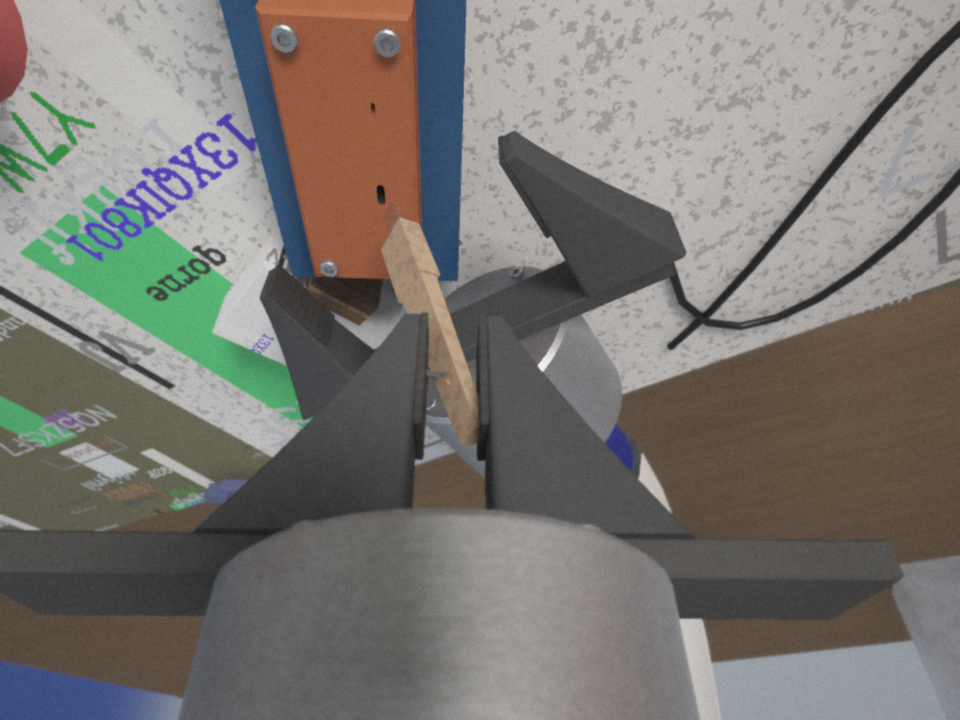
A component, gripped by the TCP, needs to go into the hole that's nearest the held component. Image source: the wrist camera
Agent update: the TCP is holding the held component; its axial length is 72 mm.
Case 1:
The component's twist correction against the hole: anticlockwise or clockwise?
The twist correction is anticlockwise.
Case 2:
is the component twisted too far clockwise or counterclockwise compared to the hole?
clockwise
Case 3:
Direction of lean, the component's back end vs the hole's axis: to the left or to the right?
Right
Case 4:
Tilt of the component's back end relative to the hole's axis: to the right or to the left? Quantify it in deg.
17 degrees right
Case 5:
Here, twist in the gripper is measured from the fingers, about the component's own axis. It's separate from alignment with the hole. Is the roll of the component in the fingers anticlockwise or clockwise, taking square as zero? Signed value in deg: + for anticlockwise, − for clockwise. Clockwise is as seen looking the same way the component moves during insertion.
-29
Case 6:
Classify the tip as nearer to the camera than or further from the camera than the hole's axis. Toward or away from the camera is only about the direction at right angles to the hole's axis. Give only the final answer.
Nearer
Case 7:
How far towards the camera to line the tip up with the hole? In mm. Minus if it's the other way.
-4.9
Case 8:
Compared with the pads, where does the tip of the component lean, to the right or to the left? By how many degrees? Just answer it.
17 degrees left
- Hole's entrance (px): x=381, y=194
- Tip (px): x=389, y=210
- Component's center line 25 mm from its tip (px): x=413, y=273
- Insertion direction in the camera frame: [-0.01, -0.78, 0.62]
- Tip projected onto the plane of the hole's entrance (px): x=393, y=181
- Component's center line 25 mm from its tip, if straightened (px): x=380, y=276
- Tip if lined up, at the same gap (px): x=376, y=223
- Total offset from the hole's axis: 5.7 mm
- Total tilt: 17 degrees
